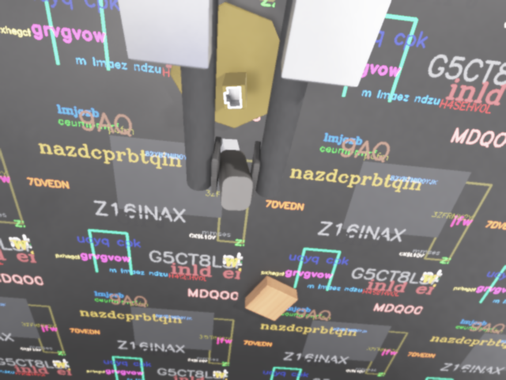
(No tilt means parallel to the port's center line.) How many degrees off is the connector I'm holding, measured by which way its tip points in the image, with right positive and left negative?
-8°

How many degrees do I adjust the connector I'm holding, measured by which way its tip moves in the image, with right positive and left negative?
8°

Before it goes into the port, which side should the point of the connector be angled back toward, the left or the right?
It should be angled back toward the right.

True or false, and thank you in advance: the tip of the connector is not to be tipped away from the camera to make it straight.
True

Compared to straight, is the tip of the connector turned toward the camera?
No

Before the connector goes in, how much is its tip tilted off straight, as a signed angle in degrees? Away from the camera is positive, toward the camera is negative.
+3°

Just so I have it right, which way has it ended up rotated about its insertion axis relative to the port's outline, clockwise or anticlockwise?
Clockwise

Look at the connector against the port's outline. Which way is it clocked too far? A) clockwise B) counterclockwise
A

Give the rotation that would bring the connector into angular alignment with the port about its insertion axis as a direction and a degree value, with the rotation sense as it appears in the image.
anticlockwise 9 deg

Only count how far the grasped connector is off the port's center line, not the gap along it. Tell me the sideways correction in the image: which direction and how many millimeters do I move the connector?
Left, 1.4 mm

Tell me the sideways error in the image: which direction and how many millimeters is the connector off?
Right, 1.4 mm

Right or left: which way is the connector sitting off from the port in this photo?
right
